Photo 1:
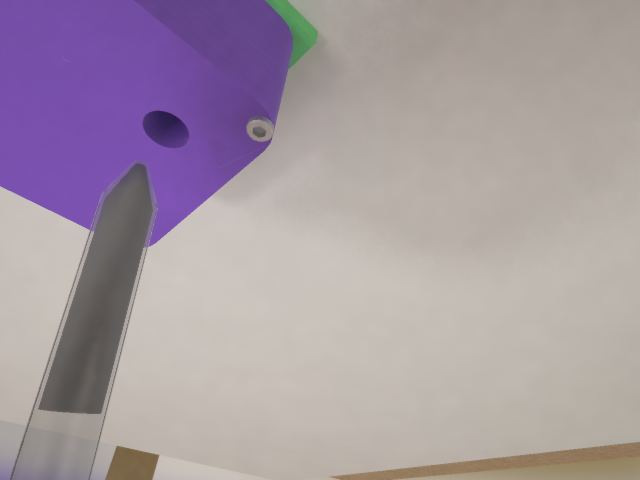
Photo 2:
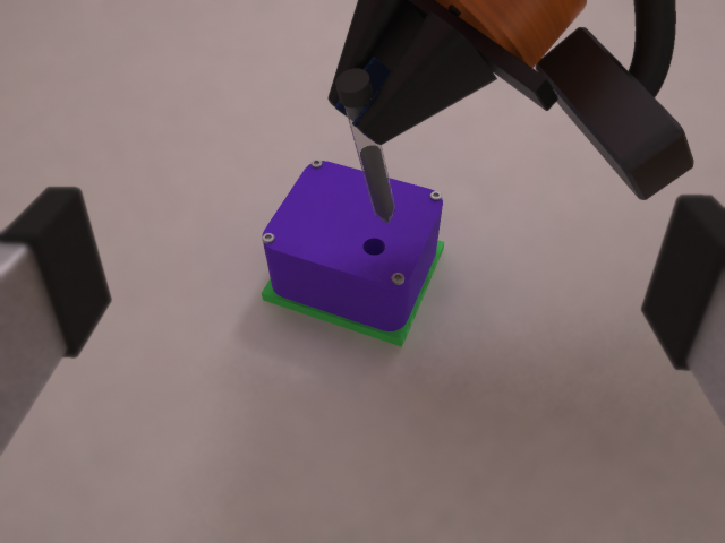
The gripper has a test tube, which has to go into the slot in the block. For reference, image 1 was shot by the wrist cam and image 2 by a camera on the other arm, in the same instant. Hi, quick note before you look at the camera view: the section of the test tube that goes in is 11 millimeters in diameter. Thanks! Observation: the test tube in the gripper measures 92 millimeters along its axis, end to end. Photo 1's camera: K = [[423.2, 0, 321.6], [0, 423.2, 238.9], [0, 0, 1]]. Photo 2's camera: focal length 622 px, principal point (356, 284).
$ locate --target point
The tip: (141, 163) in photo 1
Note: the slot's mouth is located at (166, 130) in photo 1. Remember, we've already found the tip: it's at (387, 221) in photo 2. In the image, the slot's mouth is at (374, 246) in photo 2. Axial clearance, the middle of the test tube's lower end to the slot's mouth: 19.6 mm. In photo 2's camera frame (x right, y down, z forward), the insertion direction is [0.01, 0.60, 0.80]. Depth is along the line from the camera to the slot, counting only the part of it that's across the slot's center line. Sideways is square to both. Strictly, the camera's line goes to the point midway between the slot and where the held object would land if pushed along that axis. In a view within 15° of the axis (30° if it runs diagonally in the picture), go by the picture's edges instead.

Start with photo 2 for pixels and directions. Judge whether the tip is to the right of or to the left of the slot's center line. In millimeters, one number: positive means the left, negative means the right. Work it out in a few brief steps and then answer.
Tip at (387, 221), slot at (374, 246)
Gap along the axis ≈ 19.6 mm
Pushed straight in, it lands at (386, 246)
Its miss has a component of 12.4 px to the right
Scale that way ≈ 1.88 px/mm
Offset = 12.4 / 1.88 = 6.6 mm
So: -6.6

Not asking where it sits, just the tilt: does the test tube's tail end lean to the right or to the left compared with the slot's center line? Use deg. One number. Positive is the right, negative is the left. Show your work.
Tip at (387, 221)
50 mm back along its center line: (370, 154)
If it were straight, that would be at (390, 144)
The difference has a component of 19.4 px to the left
At about 2.27 px/mm, that's 19.4 / 2.27 = 8.5 mm
Its tail end leans asin(8.5 / 50) = 10° that way, so its tip points to the right
So: -10

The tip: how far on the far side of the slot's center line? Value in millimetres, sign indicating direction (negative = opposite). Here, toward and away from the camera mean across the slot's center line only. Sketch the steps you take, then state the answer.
Photo 2: tip at (387, 221), slot at (374, 246)
Photo 1: tip at (141, 163), slot at (166, 130)
Let g be the gap along the axis, d the offset away from photo 2's camera, and s the offset to the right in photo 2
s ≈ 6.6 mm
In photo 2 it looks 13.0 mm out along the axis: 0.65 g + 0.76 d - 0.01 s = 13.0
In photo 1 it looks -1.6 mm across the axis (right is positive): -0.99 d - 0.17 s = -1.6
Solving: g = 19.5 mm, d = 0.5 mm
So: 0.5

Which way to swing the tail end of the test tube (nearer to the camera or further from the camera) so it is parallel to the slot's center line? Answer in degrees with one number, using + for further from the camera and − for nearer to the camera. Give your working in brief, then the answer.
If it were straight, the test tube would be seen about 43° from end-on
It's seen about 37° from end-on
Its tail end leans 43 - 37 = 6° nearer to the camera, so its tip points further from the camera
So: 6
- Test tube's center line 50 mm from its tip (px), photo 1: (71, 407)
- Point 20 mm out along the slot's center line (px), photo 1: (139, 184)
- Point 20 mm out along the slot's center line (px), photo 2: (374, 220)
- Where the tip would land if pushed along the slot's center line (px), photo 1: (167, 110)
